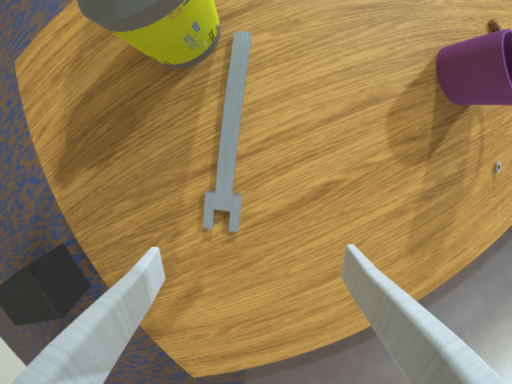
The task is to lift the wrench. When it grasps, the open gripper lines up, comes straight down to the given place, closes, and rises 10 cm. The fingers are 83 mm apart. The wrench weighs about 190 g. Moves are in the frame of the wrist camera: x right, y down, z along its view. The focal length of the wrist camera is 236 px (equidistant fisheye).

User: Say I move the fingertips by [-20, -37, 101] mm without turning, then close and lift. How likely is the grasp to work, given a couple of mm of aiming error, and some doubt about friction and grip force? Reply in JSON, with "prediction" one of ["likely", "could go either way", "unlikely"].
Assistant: {"prediction": "could go either way"}
